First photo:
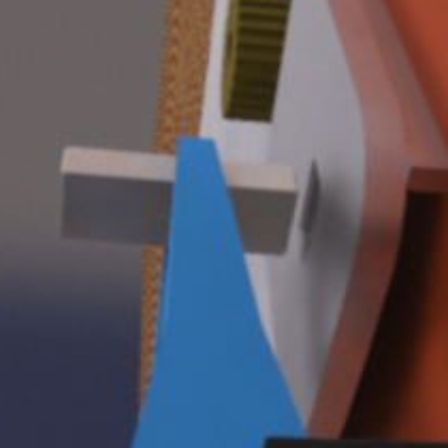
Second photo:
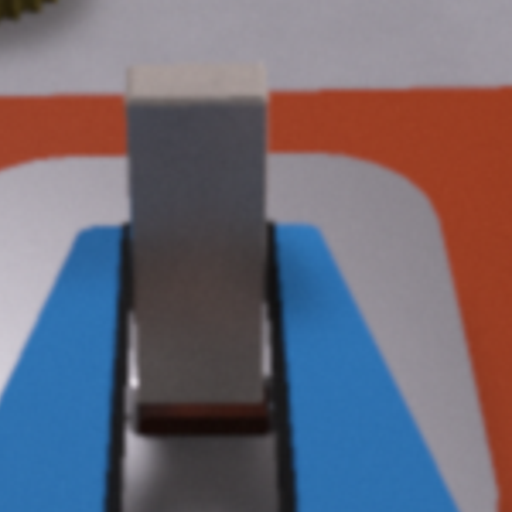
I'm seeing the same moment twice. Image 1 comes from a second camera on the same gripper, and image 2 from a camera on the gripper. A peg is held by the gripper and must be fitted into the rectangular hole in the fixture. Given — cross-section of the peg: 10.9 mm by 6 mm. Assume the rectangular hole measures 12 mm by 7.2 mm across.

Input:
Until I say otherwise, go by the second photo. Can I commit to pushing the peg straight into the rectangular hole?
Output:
Yes. It's lined up and straight, so guide it straight in.
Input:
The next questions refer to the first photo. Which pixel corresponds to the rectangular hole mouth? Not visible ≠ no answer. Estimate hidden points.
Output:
(308, 211)
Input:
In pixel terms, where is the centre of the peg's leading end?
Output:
(290, 211)
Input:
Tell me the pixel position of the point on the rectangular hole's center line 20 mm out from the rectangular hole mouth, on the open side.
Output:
(159, 199)
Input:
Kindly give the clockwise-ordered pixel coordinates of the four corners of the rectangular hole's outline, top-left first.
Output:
(313, 159), (320, 190), (303, 263), (298, 230)
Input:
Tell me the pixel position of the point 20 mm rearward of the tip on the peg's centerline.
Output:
(141, 199)
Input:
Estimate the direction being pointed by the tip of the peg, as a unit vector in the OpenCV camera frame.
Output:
[1.00, 0.09, -0.02]
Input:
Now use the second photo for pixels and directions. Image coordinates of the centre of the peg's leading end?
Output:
(199, 383)
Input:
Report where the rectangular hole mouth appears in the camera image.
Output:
(204, 405)
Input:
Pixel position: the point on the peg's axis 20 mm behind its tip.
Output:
(198, 194)
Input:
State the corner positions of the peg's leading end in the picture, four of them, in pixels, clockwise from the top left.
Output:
(142, 364), (256, 363), (258, 402), (141, 403)
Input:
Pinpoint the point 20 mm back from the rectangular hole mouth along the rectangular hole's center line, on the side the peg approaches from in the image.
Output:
(202, 220)
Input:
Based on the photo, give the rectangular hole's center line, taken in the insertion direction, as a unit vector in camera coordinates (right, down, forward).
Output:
[0.06, 0.86, 0.51]
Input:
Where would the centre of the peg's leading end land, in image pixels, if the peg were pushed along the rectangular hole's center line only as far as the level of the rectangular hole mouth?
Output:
(200, 403)
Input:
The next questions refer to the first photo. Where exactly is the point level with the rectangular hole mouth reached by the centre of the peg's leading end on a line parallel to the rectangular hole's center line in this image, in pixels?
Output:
(308, 212)
